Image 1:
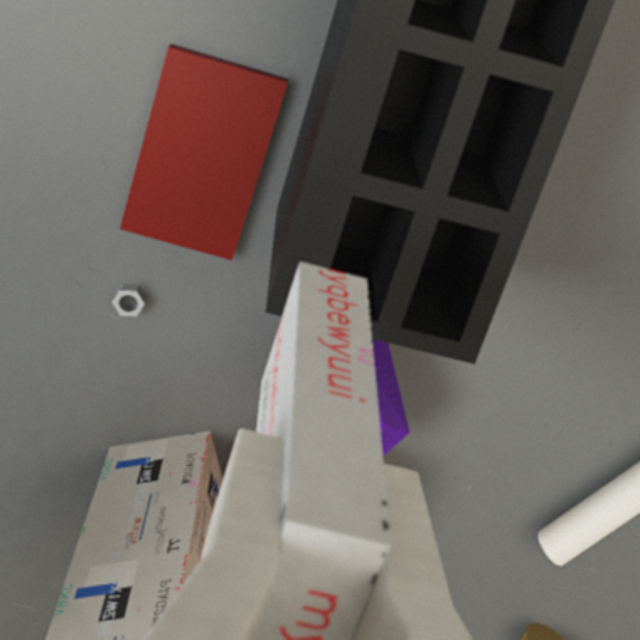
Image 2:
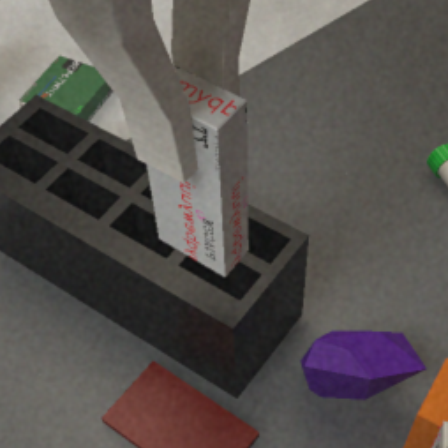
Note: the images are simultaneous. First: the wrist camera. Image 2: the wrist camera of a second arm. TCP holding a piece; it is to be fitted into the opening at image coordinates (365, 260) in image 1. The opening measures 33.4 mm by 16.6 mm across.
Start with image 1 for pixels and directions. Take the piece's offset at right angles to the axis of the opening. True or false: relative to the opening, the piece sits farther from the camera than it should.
False

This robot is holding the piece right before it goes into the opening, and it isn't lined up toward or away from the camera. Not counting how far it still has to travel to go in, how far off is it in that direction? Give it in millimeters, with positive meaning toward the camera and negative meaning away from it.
+0.8 mm

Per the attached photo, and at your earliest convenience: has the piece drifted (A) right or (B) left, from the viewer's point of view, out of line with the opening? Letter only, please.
B
